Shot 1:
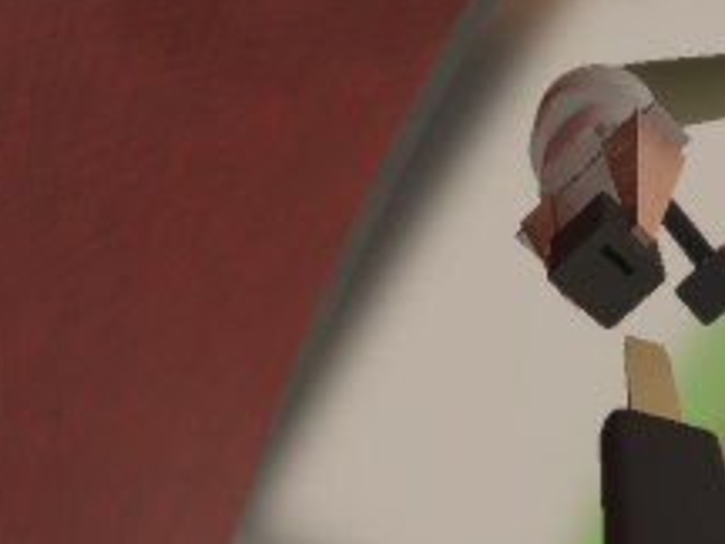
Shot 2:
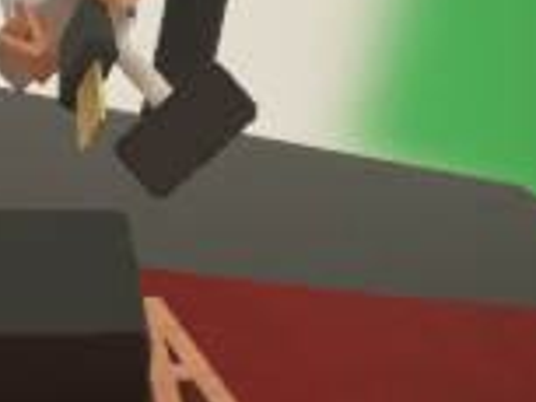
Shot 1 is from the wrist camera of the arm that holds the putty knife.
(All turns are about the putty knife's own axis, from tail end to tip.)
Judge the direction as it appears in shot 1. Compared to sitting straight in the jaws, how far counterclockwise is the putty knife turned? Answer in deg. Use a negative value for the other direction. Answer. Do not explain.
-21

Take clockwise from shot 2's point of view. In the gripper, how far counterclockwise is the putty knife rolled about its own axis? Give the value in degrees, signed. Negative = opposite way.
+21
